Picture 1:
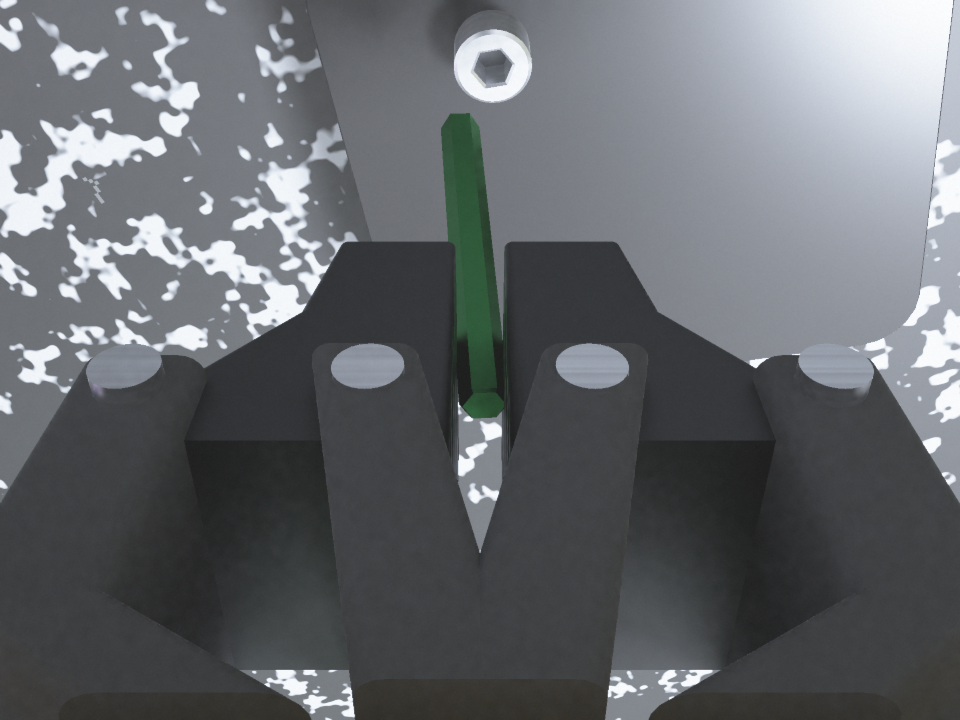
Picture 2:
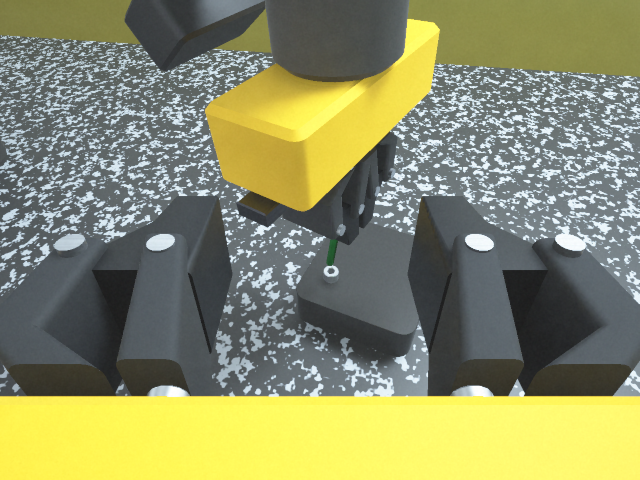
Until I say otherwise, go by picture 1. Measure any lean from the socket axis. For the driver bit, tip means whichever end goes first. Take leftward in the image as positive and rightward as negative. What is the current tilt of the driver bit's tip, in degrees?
3°
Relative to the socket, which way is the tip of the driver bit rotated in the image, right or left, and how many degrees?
Left, 3 degrees
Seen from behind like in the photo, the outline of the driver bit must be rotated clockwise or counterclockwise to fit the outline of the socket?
counterclockwise
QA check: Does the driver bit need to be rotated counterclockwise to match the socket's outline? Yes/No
Yes
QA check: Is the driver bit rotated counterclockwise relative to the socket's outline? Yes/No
No
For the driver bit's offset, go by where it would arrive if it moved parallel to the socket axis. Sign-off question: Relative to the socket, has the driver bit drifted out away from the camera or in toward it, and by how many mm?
Out away from the camera, 1.4 mm
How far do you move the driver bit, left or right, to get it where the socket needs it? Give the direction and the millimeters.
3.7 mm right
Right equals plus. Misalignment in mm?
-3.7 mm
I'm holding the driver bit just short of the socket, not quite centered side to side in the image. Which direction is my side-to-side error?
Leftward.
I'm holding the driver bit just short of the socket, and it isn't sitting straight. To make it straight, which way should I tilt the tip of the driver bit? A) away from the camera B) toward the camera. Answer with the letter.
A
